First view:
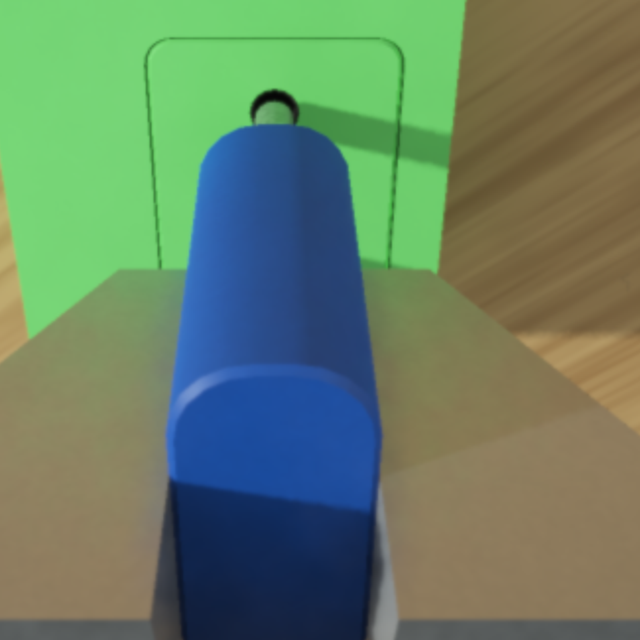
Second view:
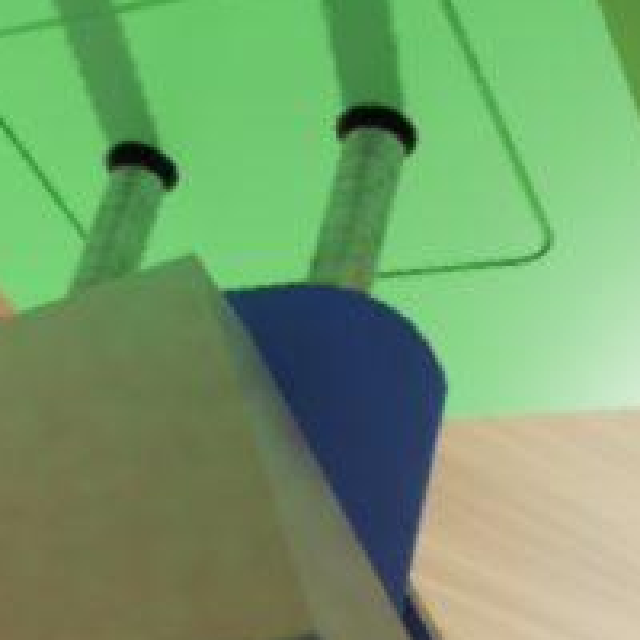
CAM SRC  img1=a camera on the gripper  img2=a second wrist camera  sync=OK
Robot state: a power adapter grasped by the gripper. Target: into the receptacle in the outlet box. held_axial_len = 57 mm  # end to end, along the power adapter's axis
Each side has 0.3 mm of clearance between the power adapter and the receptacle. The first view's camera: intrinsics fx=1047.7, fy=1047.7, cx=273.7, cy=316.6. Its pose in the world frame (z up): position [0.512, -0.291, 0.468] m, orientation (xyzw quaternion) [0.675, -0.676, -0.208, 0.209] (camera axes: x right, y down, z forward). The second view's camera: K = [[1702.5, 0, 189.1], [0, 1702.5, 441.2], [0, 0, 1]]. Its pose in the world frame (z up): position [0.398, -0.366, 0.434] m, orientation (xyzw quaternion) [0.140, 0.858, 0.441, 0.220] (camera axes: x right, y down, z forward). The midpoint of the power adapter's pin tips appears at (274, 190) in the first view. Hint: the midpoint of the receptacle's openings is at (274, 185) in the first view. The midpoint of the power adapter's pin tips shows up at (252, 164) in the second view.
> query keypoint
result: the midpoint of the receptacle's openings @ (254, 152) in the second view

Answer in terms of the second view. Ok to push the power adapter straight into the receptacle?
Yes. It's lined up and straight, so slide it straight in.
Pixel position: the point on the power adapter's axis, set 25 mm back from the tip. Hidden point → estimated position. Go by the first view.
(274, 308)
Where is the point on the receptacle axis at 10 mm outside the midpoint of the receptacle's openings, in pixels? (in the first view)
(274, 226)
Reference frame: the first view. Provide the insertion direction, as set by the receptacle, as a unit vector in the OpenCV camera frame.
[0.00, -0.56, 0.83]
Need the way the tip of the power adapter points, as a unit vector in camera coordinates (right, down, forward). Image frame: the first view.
[0.00, -0.57, 0.82]
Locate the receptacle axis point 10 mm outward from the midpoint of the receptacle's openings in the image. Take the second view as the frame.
(220, 258)
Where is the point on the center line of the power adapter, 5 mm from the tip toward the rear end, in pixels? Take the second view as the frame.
(235, 217)
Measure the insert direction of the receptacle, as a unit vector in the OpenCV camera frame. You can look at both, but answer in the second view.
[0.25, -0.82, 0.51]
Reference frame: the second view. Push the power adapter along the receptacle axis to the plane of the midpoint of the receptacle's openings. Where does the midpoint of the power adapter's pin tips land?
(256, 152)
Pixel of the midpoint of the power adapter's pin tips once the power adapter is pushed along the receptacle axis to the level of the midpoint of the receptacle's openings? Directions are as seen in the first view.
(274, 186)
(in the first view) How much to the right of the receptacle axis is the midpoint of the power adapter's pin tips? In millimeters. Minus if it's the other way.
0.0
